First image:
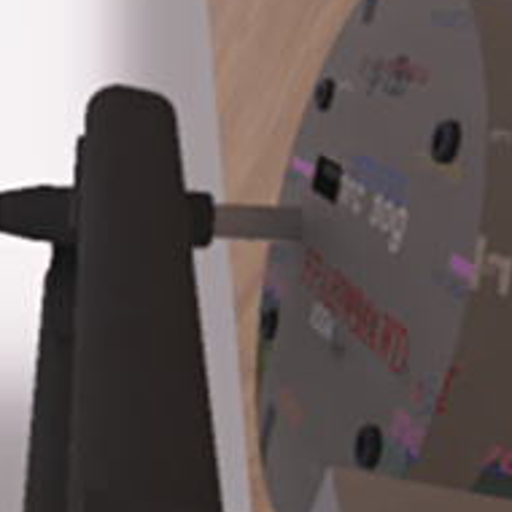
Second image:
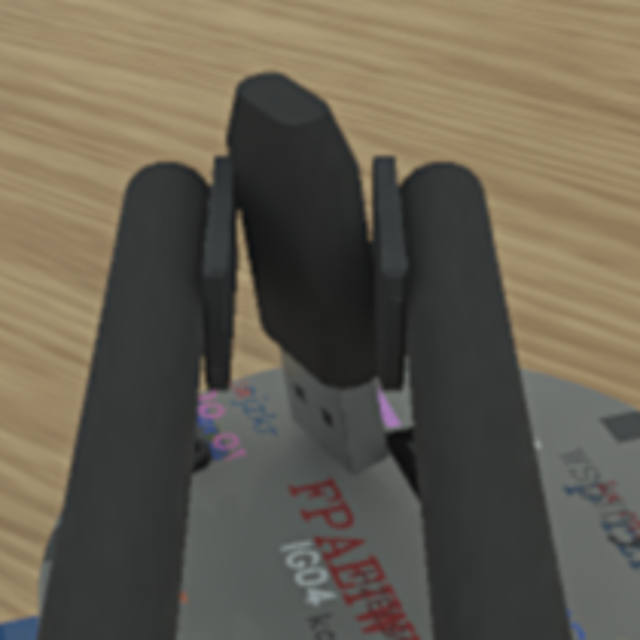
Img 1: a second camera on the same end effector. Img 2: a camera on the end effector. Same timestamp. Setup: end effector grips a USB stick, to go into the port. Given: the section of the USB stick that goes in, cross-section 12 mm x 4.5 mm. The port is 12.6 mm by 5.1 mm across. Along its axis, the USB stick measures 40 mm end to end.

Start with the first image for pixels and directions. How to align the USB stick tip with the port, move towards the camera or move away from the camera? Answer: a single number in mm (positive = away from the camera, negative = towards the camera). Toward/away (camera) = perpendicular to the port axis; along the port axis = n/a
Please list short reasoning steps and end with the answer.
The first image: tip at (291, 225), port at (326, 178)
The second image: tip at (339, 439), port at (422, 464)
Let g be the gap along the axis, d the offset away from the first image's camera, and s the offset downward in the first image
s ≈ 7.1 mm
In the first image it looks 3.4 mm out along the axis: 0.95 g + 0.3 d - 0.01 s = 3.4
In the second image it looks -8.6 mm across the axis (right is positive): -0.52 d - 0.86 s = -8.6
Solving: g = 2.1 mm, d = 4.8 mm
Final answer: -4.8
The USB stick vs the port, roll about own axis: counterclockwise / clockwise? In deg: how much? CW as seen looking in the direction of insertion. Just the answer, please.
counterclockwise, 13 deg
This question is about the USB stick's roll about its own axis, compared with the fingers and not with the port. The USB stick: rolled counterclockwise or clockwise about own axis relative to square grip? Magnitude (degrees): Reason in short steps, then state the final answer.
Across its tip, its midline runs from (290, 241) to (291, 208)
Square in the fingers, that would run from (288, 239) to (293, 210)
So it's rolled about 32° counterclockwise
Final answer: counterclockwise, 32 deg
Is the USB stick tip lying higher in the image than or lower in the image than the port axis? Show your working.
Tip at (291, 225), port at (326, 178)
Gap along the axis ≈ 2.1 mm
Pushed straight in, it lands at (305, 228)
Its miss has a component of 52.8 px down in the image
Scale that way ≈ 7.46 px/mm
Offset = 52.8 / 7.46 = 7.1 mm
Final answer: lower
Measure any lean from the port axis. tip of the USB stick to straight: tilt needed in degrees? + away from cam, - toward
+2°
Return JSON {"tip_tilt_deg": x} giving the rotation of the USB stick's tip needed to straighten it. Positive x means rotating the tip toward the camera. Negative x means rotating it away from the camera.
{"tip_tilt_deg": -2}
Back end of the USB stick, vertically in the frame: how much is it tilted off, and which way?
9°, down
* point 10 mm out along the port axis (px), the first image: (254, 163)
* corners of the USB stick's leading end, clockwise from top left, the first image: (280, 210), (302, 206), (301, 241), (280, 242)
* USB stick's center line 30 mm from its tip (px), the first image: (70, 215)
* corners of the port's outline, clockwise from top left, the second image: (377, 433), (422, 424), (469, 497), (422, 506)
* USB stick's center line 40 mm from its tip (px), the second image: (282, 101)
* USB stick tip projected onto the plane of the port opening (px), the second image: (339, 455)
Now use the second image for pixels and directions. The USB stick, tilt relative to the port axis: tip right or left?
right
